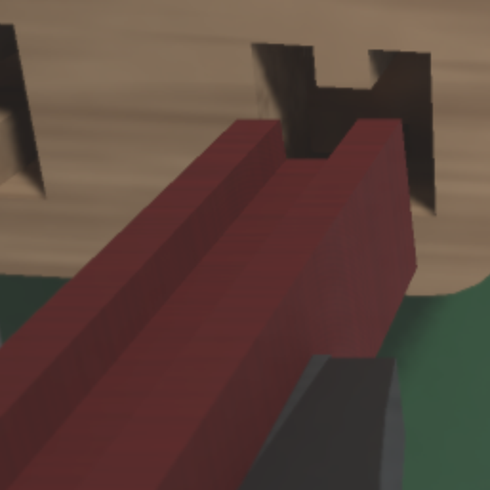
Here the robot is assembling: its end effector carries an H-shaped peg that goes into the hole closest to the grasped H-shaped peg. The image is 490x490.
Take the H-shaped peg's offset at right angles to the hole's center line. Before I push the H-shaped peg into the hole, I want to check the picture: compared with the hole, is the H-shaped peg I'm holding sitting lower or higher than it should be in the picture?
lower
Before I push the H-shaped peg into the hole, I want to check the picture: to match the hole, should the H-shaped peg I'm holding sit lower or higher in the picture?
higher
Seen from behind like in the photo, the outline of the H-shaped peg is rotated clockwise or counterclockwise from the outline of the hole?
counterclockwise
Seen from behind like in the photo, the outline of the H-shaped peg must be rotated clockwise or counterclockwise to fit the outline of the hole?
clockwise
